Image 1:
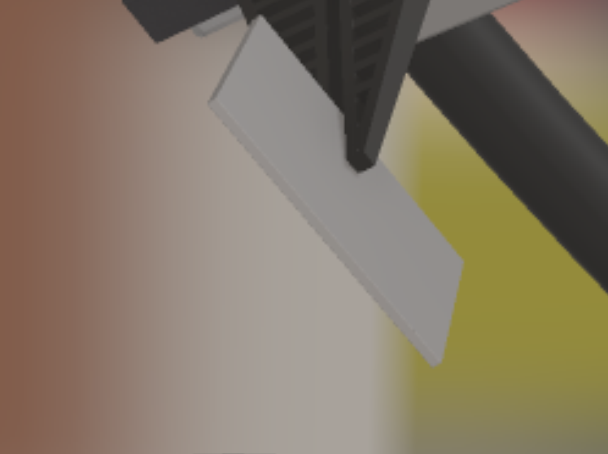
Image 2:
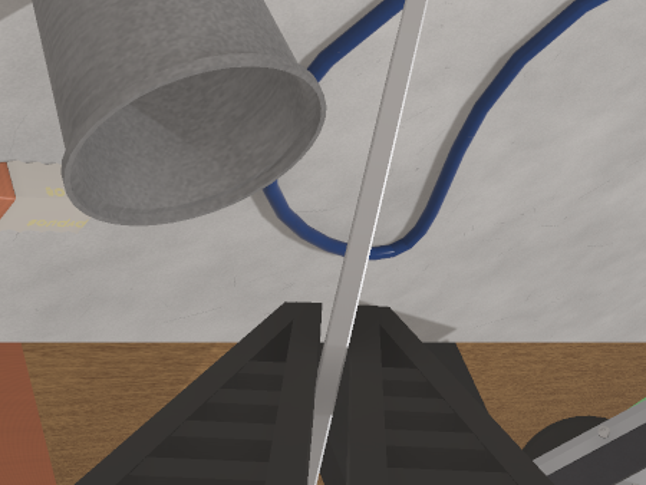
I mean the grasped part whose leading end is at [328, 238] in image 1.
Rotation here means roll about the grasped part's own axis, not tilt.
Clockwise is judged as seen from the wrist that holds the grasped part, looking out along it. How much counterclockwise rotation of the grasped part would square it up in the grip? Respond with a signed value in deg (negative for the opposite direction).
10
